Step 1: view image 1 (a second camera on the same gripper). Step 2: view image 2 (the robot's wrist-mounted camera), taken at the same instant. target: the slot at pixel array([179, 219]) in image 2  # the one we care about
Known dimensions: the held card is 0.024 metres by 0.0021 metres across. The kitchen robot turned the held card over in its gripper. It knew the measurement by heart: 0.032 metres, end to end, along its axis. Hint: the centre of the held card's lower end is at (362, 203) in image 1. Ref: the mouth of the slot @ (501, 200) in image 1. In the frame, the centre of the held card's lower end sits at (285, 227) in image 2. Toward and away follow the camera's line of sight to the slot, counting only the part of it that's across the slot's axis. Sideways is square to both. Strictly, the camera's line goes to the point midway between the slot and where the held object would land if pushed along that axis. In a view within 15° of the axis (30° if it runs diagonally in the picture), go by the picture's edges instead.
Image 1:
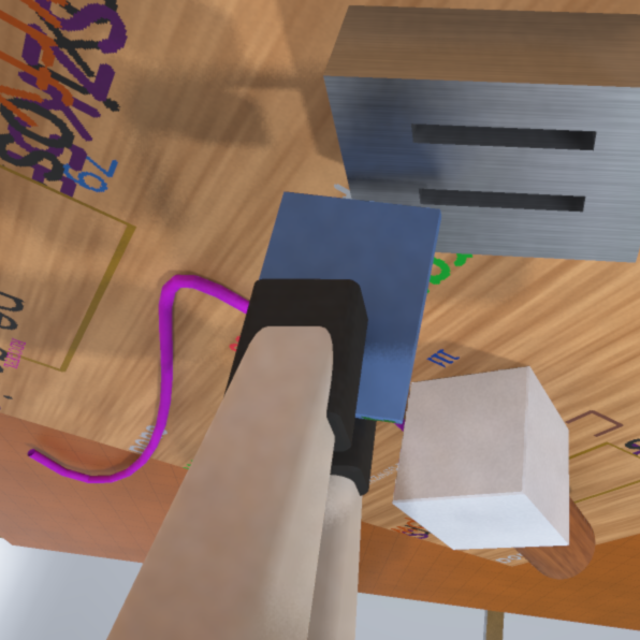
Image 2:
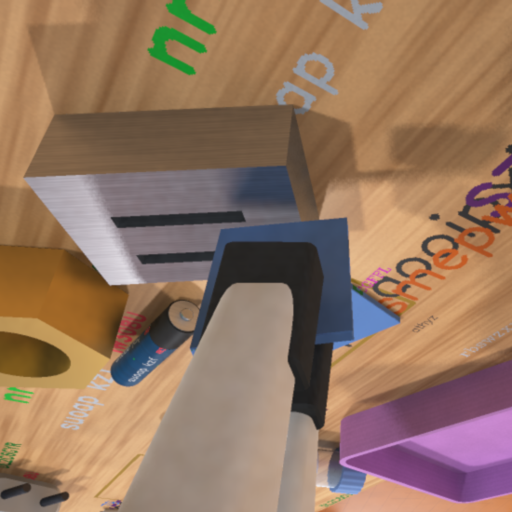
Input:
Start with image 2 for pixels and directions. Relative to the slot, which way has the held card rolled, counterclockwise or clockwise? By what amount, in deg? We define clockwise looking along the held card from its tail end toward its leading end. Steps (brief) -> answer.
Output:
Across its leading end, its midline runs from (222, 233) to (347, 221)
Matched to the slot, that would run from (222, 233) to (347, 220)
So it's rolled about 0°
Answer: 0 degrees

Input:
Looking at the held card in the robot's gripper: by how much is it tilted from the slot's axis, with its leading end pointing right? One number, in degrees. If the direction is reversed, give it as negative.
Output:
+2

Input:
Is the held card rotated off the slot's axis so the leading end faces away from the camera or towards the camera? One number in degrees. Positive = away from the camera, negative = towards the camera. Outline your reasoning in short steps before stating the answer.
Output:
Leading end at (285, 227)
10 mm back along its center line: (282, 257)
If it were straight, that would be at (281, 268)
The difference has a component of 9.2 px towards the camera
At about 3.33 px/mm, that's 9.2 / 3.33 = 2.8 mm
Its tail end leans asin(2.8 / 10) = 16° that way, so its leading end points away from the camera
Answer: +16
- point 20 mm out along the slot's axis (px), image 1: (492, 305)
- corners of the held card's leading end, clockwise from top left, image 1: (284, 190), (440, 208), (441, 215), (288, 197)
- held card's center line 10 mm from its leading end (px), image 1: (348, 262)
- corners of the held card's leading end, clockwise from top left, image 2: (221, 228), (346, 216), (348, 225), (223, 237)
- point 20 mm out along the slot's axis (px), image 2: (157, 306)
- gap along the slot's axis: 2.7 mm
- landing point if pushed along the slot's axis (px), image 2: (286, 216)
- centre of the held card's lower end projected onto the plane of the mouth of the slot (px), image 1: (366, 190)
